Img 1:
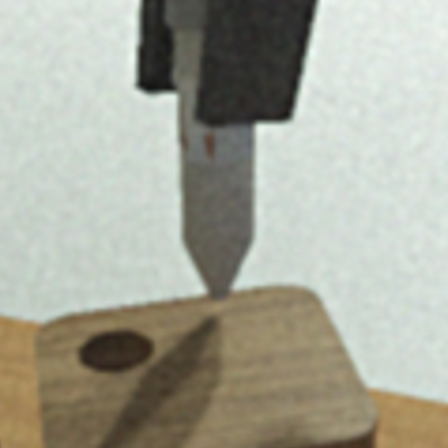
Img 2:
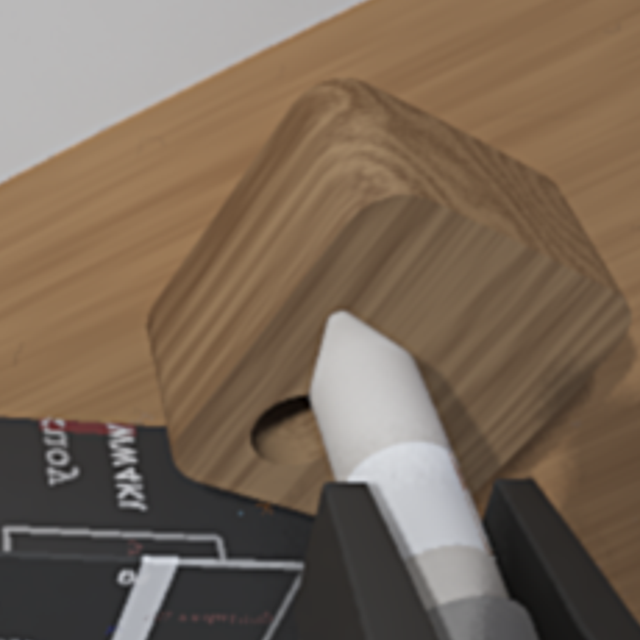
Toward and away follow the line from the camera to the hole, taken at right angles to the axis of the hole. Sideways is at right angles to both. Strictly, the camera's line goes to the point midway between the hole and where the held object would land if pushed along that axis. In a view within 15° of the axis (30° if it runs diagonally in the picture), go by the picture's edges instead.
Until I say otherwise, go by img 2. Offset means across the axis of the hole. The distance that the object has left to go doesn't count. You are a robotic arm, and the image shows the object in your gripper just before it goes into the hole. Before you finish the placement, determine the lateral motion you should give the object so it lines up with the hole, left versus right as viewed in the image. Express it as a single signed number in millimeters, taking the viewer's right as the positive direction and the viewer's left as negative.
-9.9 mm

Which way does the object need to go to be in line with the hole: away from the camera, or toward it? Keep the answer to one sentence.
It needs to go away from the camera.

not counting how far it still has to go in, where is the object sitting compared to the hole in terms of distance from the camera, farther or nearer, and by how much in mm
nearer, 21.1 mm

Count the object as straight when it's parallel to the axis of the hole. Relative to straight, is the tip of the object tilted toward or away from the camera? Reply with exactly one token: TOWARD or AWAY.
AWAY

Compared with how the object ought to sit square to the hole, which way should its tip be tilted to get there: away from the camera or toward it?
Toward it

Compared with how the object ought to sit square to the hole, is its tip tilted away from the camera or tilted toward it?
Away from the camera
